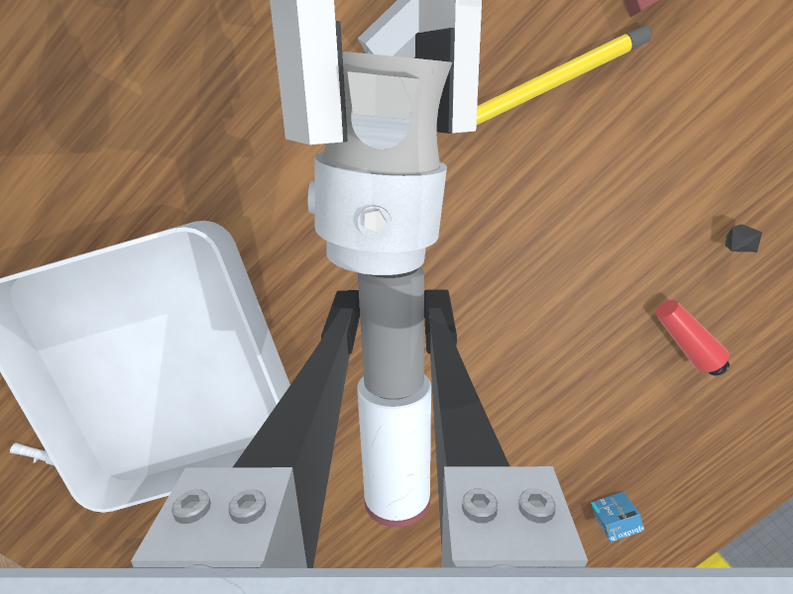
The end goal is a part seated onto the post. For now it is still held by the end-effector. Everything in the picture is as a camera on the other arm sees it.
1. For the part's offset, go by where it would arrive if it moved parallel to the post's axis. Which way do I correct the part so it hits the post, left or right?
right

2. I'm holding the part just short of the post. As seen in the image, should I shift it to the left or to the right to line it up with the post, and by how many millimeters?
To the right, 5 mm

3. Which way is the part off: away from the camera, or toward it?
away

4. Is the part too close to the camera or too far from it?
Too far

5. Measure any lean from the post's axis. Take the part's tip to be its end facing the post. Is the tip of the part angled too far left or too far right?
Too far left

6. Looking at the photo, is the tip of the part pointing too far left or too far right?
It's pointing too far left.

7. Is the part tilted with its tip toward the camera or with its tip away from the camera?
It's tilted 2.3° with its tip away from the camera.
